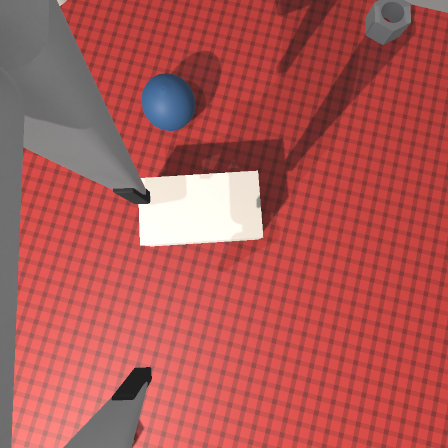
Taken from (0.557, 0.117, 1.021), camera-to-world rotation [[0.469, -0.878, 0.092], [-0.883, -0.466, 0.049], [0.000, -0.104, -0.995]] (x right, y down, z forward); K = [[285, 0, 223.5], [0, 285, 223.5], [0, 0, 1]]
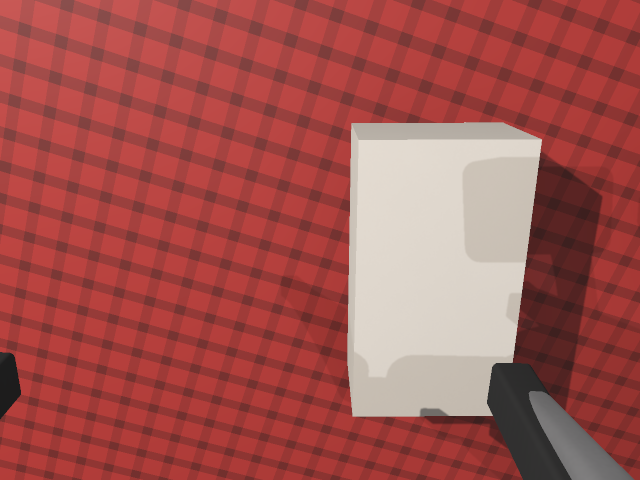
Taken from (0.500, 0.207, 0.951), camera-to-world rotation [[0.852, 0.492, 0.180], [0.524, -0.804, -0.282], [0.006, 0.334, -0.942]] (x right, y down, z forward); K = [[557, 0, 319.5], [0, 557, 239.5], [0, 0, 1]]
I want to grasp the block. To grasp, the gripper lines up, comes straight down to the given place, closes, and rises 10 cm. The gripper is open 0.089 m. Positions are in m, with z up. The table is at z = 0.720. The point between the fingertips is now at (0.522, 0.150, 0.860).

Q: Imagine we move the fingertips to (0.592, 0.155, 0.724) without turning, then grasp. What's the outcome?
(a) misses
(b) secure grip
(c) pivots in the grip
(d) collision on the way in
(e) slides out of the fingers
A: b
